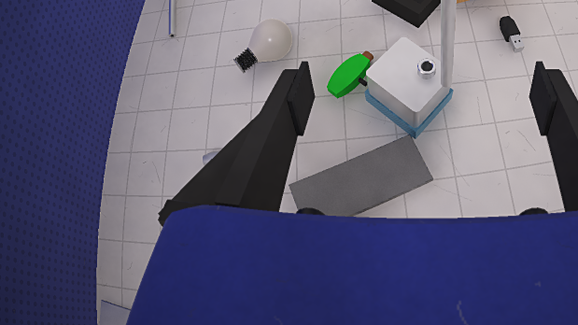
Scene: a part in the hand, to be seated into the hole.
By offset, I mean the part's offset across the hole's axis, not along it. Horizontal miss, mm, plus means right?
13.2 mm

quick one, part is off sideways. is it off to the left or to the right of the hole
to the right

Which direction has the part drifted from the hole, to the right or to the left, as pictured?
It has drifted to the right.

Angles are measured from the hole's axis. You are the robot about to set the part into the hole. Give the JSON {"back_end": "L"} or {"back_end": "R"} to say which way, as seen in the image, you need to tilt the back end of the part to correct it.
{"back_end": "R"}

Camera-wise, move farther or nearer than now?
Farther

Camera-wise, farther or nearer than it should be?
Nearer
